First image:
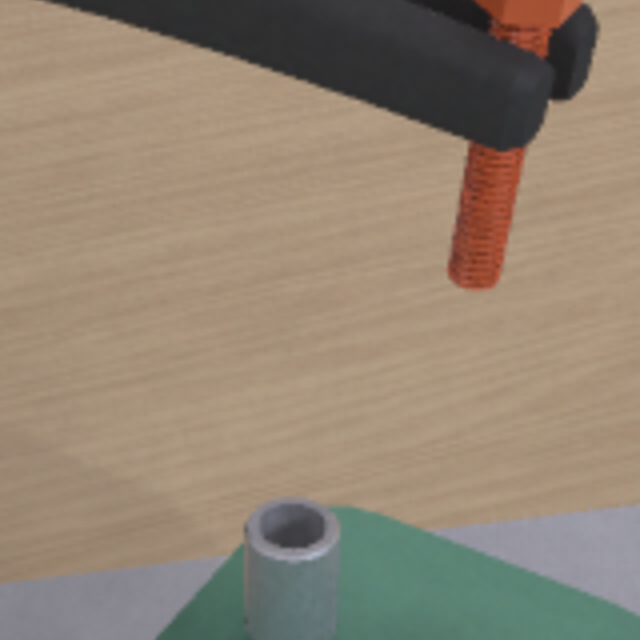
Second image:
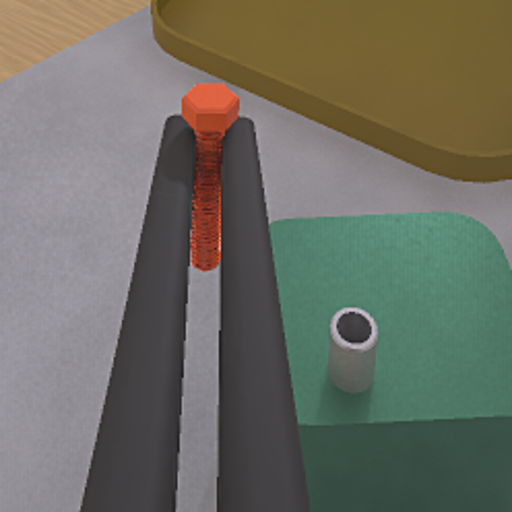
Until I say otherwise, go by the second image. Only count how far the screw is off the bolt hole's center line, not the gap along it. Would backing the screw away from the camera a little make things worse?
Yes
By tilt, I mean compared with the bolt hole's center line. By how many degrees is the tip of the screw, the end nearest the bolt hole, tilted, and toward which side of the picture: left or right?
2.8° to the left
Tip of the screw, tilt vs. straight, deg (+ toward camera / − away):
6.9°
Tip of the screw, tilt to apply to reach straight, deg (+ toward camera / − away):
-6.9°
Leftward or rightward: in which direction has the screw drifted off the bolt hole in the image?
Leftward
